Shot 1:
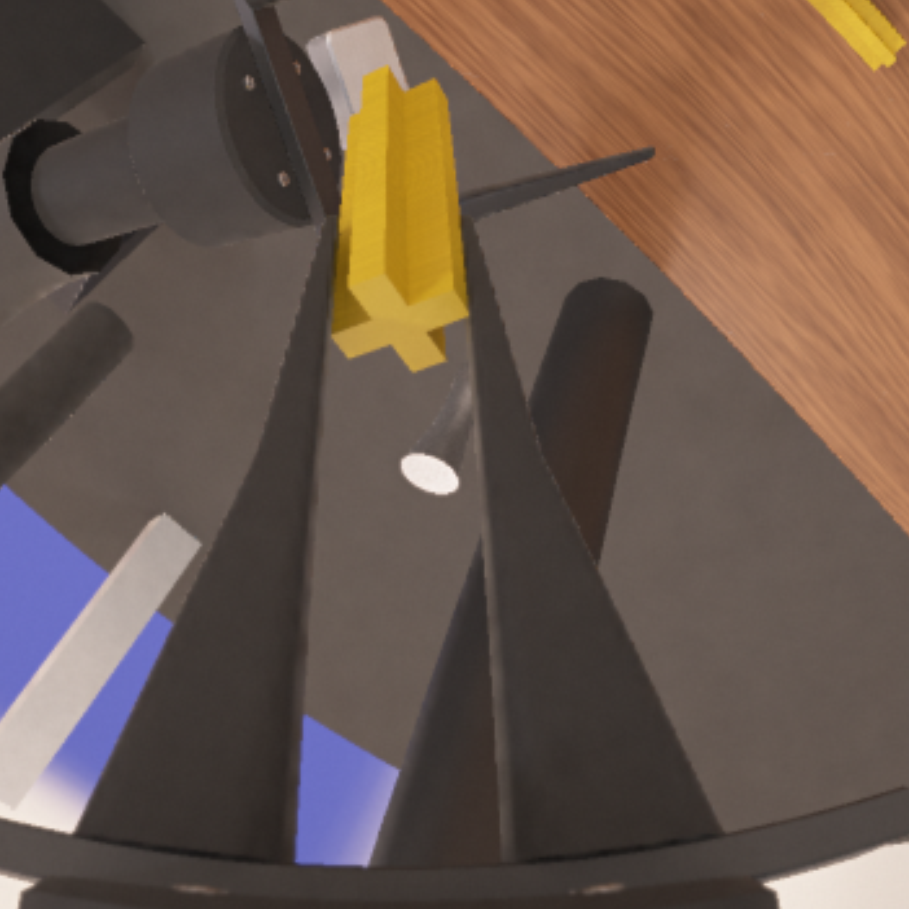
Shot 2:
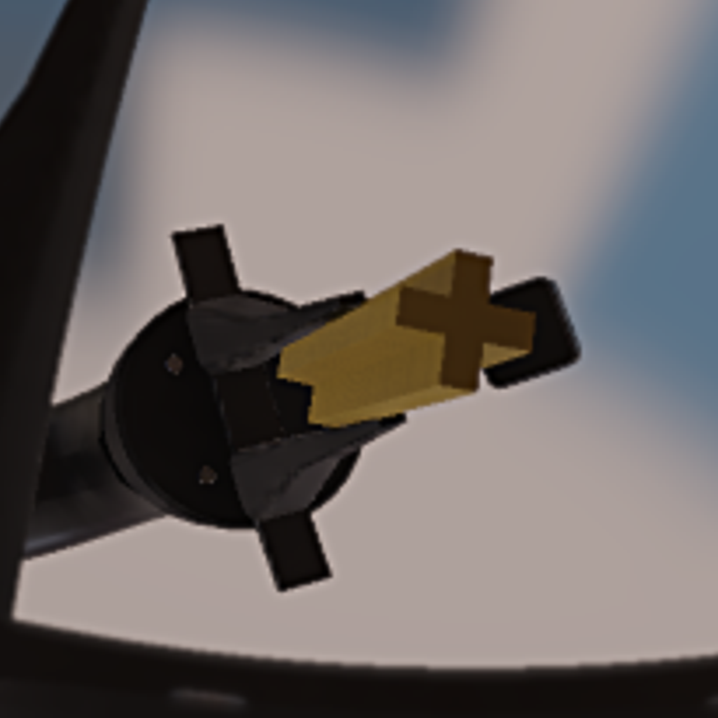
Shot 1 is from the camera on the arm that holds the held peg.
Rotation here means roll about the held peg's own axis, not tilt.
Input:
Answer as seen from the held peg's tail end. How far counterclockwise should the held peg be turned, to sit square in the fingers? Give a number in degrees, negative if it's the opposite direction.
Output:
-27

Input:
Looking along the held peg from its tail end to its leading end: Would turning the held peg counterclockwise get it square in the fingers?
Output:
No
